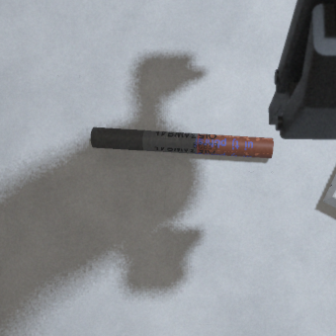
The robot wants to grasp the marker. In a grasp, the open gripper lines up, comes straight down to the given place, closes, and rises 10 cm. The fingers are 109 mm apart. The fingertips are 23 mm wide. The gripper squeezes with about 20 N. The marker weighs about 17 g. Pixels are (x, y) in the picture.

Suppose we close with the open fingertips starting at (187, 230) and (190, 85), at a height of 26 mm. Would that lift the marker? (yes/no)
no
